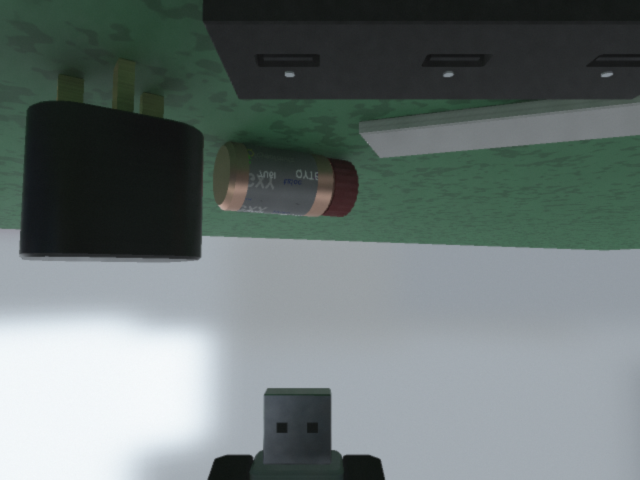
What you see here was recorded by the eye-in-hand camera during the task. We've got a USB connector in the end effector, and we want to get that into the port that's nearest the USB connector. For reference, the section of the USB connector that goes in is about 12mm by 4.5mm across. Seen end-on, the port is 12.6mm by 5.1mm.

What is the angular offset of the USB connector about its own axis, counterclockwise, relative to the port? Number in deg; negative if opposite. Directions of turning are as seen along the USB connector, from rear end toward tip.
0
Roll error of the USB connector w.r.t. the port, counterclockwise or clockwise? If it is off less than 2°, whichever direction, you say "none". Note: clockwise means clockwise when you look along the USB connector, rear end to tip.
none
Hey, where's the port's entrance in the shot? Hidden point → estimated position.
(287, 60)
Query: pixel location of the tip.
(298, 390)
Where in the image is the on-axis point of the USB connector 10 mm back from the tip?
(297, 448)
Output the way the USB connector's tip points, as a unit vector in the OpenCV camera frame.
[0.00, -1.00, 0.08]
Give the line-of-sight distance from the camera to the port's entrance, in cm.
9.3 cm
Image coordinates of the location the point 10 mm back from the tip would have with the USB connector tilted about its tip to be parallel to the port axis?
(297, 448)
